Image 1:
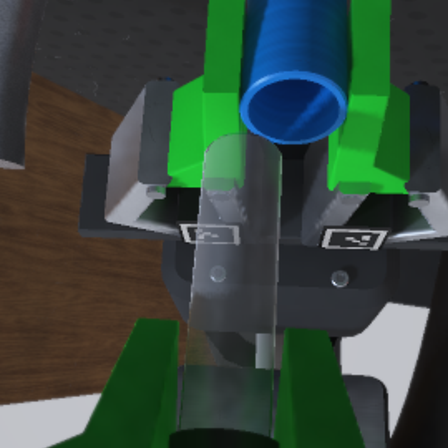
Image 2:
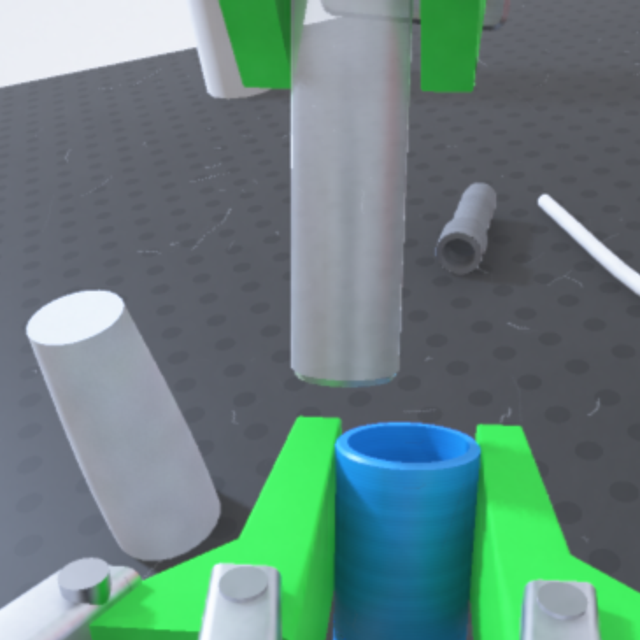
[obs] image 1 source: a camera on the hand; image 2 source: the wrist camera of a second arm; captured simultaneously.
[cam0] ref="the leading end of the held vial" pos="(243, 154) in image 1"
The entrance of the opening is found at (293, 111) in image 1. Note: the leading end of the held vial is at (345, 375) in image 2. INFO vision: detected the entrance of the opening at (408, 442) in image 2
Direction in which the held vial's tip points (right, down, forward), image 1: [0.08, -0.91, 0.40]
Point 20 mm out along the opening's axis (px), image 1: (290, 206)
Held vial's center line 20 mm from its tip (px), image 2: (348, 215)
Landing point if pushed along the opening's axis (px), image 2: (344, 441)
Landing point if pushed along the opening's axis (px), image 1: (245, 114)
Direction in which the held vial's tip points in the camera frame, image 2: [-0.03, 0.96, 0.28]
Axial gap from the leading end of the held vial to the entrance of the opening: 0.0090 m
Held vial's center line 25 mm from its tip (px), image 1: (234, 280)
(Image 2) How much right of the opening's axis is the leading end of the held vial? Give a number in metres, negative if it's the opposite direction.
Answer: -0.0085
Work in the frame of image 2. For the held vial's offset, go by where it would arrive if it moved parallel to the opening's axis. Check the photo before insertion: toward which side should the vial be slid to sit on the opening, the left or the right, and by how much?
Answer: The right, 8.5 mm
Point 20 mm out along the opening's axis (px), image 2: (414, 292)
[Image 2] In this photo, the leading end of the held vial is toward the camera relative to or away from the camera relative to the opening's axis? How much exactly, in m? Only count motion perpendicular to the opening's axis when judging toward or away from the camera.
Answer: Toward, 0.0005 m
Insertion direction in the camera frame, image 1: [0.08, -0.91, 0.40]
